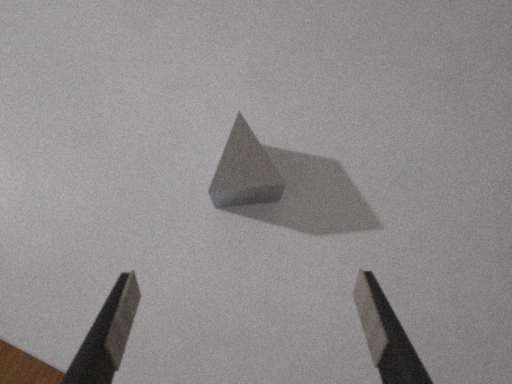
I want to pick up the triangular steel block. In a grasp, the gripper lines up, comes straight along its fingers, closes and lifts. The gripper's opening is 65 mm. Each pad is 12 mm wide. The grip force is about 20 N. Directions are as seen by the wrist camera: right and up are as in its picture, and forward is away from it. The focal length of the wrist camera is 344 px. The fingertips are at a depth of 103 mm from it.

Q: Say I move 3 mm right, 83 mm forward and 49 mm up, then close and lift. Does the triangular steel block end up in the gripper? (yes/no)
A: no

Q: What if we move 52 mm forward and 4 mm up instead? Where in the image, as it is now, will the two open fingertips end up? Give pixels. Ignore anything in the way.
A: (177, 243) and (322, 243)
